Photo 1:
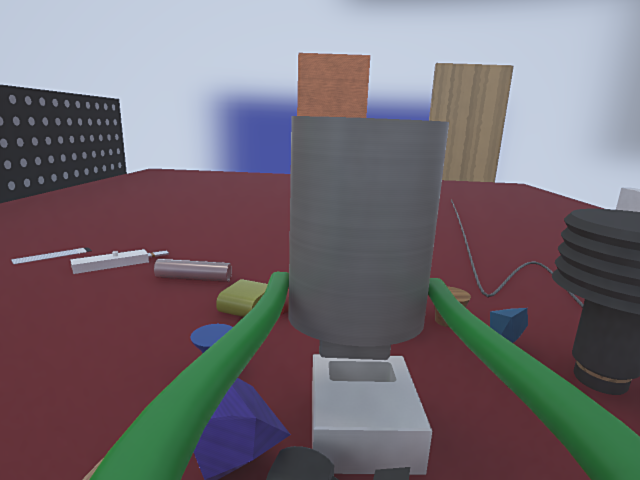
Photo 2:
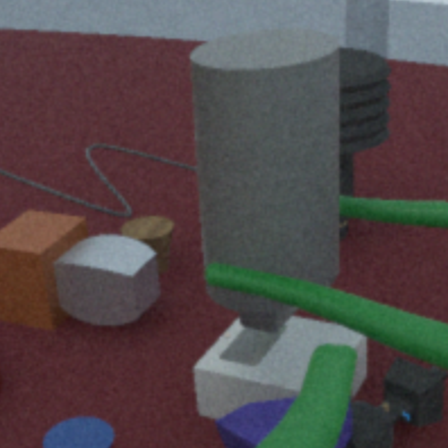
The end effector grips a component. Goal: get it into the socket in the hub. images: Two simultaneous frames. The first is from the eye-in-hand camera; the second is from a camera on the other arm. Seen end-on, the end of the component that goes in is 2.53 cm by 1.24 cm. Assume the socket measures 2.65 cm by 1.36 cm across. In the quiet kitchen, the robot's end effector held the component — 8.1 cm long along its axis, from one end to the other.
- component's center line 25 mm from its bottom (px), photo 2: (272, 236)
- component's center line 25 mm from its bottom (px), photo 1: (357, 287)
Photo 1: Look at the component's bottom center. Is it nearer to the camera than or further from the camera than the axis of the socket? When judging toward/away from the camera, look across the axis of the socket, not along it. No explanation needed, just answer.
nearer
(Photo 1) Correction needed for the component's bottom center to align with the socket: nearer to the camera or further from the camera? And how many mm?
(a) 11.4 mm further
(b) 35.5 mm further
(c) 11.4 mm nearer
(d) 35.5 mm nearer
a
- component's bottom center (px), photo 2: (275, 311)
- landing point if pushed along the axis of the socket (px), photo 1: (350, 387)
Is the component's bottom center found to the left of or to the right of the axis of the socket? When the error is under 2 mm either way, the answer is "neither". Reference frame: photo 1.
left
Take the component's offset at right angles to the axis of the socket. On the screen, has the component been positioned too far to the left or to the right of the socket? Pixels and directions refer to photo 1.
It has been positioned too far to the left.
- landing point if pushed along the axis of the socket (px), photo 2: (277, 356)
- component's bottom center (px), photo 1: (353, 349)
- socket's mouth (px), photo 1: (361, 371)
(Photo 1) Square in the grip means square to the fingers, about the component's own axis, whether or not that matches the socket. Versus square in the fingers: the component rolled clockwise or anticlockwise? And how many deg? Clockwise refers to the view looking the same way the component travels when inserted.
0 degrees
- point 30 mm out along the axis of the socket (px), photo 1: (366, 303)
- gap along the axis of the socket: 16.4 mm
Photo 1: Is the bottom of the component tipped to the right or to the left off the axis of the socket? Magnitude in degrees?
0 degrees
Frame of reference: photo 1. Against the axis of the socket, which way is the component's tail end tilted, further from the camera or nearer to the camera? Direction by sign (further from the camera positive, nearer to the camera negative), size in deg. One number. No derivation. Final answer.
0
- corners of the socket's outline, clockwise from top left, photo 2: (252, 318), (289, 325), (256, 367), (217, 358)
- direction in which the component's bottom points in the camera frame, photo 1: [-0.04, 0.96, 0.28]
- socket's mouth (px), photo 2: (254, 341)
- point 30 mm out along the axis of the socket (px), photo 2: (249, 258)
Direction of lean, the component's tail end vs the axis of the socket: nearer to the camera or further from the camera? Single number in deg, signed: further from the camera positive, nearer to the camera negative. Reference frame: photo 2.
0
